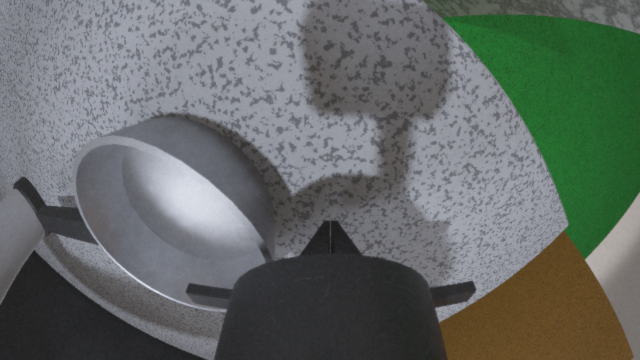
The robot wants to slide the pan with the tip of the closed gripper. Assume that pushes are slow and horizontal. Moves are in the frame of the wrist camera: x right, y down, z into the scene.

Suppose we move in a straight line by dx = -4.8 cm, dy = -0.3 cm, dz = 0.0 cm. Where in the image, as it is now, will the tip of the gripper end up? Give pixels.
(243, 219)

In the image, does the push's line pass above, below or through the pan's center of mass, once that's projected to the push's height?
Through it

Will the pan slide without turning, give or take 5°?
Yes

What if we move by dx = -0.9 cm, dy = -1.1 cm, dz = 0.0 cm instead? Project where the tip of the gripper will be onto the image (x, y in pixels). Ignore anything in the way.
(313, 204)

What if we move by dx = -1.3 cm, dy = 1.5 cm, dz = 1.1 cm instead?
(307, 246)

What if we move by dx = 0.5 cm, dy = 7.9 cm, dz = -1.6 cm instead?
(338, 359)

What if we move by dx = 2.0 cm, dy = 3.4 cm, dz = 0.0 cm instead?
(365, 282)
